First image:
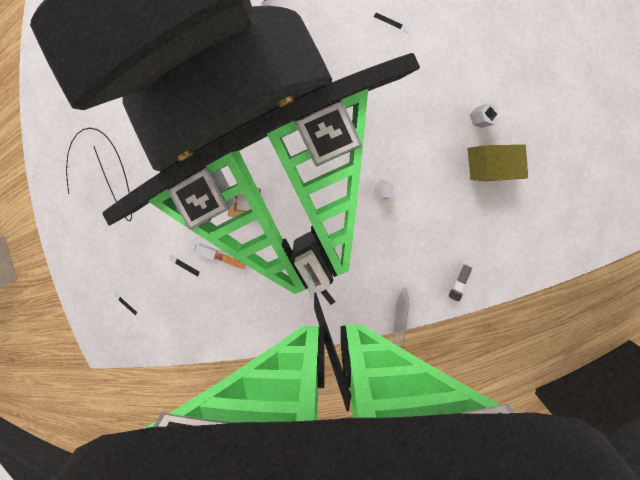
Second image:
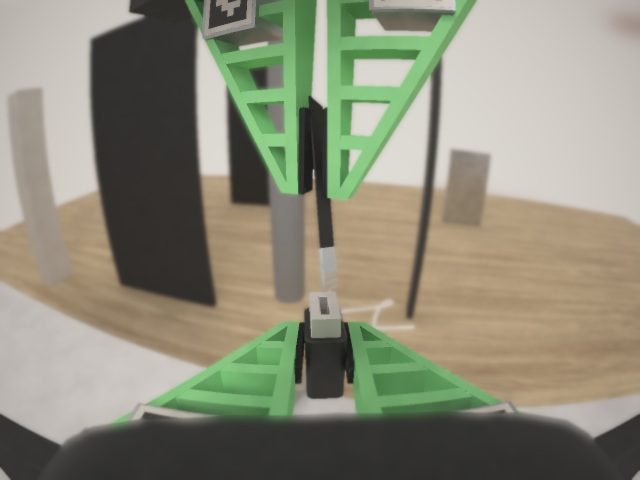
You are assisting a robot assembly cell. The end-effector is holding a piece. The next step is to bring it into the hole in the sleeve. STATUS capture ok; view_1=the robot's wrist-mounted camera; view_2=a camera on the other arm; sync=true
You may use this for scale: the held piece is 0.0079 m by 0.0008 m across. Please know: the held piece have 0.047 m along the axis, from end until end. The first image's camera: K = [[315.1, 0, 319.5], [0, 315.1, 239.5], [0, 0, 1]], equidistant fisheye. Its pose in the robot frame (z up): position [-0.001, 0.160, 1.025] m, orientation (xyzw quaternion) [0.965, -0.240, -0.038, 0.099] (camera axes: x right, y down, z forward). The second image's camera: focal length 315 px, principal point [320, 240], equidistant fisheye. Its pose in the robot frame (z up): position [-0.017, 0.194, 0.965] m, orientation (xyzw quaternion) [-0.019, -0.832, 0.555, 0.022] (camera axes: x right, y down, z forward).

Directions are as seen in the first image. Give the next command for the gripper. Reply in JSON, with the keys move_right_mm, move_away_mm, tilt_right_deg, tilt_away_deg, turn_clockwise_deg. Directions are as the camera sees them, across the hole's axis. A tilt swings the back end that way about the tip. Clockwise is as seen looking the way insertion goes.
{"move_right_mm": 1.2, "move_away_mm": -1.0, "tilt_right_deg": -11, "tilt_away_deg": -13, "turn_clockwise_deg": -26}
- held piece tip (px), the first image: [309, 282]
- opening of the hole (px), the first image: [312, 275]
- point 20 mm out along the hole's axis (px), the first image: [313, 303]
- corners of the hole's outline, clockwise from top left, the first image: [303, 265], [308, 263], [321, 284], [316, 287]
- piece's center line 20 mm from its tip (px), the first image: [322, 324]
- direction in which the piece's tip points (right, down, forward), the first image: [-0.22, -0.50, 0.84]
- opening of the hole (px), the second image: [324, 304]
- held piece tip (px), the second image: [330, 289]
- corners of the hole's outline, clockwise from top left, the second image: [319, 296], [326, 295], [330, 313], [321, 313]
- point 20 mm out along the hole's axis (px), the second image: [324, 223]
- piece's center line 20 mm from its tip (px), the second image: [324, 205]
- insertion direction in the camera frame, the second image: [0.00, 0.96, 0.29]
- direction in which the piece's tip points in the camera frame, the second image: [0.08, 1.00, 0.00]
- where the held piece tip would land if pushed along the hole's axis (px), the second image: [330, 303]
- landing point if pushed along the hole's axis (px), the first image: [309, 277]
